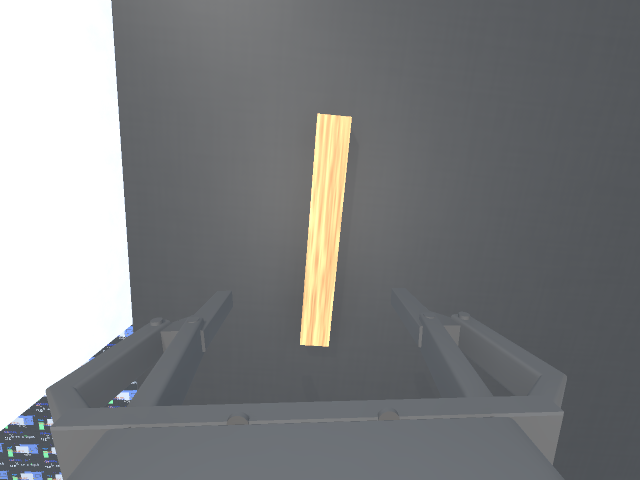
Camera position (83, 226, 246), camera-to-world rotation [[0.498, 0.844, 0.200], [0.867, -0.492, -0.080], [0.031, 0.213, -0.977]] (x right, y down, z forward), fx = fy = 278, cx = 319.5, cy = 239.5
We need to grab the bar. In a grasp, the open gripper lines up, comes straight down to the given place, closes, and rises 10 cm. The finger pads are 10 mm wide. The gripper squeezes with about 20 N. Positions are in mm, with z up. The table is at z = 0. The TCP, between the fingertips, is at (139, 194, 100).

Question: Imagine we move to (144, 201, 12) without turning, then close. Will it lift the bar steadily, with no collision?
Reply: Yes

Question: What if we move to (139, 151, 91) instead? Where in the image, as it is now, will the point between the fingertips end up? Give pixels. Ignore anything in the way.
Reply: (250, 325)

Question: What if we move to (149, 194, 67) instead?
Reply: (319, 288)

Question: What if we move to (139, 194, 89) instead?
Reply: (312, 289)

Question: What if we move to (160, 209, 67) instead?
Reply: (346, 291)

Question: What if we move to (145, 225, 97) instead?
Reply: (365, 276)

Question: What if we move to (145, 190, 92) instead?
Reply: (311, 302)

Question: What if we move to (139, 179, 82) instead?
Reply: (291, 297)

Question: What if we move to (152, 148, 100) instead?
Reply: (254, 352)
